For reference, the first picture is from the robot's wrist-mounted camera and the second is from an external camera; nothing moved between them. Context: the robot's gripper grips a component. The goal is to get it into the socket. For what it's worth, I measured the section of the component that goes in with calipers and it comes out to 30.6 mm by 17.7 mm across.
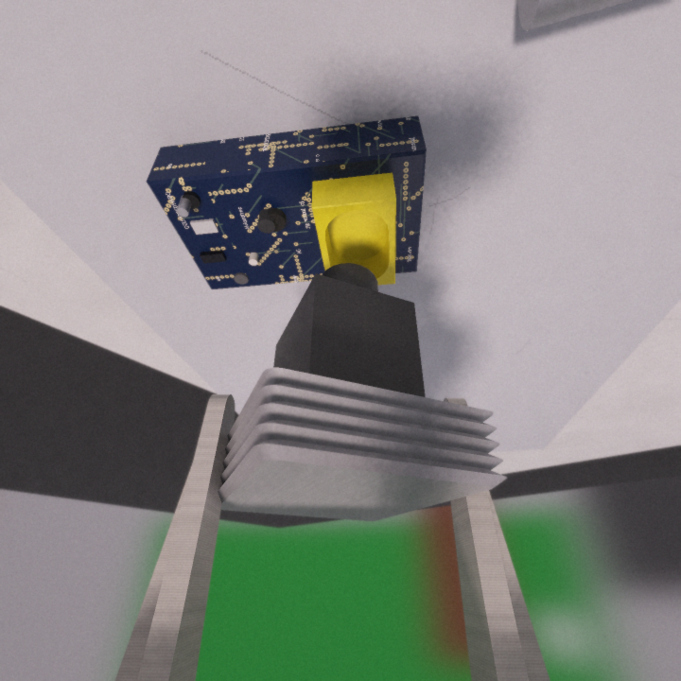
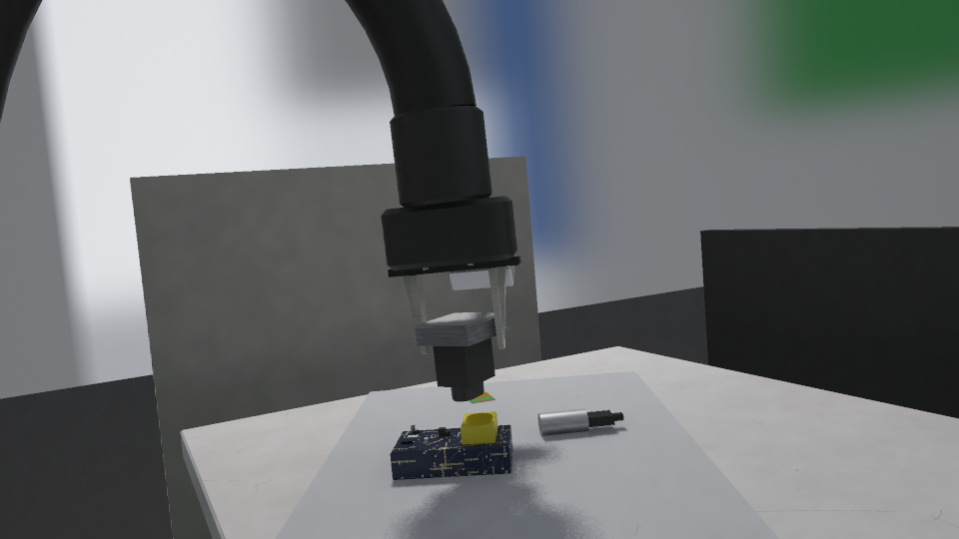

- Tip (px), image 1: (339, 294)
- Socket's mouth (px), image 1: (358, 250)
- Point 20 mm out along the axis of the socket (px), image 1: (360, 296)
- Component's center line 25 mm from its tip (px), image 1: (338, 363)
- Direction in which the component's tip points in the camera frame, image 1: [0.01, -0.84, 0.54]
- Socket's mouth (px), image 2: (479, 419)
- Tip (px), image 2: (468, 396)
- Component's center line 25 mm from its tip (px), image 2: (464, 364)
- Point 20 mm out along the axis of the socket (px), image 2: (476, 393)
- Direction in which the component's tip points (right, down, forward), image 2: [0.11, 0.99, 0.08]
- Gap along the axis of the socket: 18.5 mm
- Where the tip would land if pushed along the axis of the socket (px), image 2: (470, 419)
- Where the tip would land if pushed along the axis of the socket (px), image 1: (339, 252)

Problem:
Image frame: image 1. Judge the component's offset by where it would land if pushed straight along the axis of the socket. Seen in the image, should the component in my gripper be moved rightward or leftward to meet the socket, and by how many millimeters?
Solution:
Rightward, 6.6 mm

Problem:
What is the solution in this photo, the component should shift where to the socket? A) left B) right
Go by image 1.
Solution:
B

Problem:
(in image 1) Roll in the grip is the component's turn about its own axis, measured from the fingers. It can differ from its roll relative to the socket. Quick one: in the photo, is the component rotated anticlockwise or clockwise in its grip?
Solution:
It's rotated clockwise in its grip.

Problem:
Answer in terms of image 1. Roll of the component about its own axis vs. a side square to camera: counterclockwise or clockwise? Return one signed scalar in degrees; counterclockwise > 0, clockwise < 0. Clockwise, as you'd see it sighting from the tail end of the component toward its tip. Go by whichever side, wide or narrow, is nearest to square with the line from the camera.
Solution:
-23

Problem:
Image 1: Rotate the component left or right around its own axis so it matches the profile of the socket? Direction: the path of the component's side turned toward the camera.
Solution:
Left

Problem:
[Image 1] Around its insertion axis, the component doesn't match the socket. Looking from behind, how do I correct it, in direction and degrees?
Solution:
Counter-clockwise by 30°

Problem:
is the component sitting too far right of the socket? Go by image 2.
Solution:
no
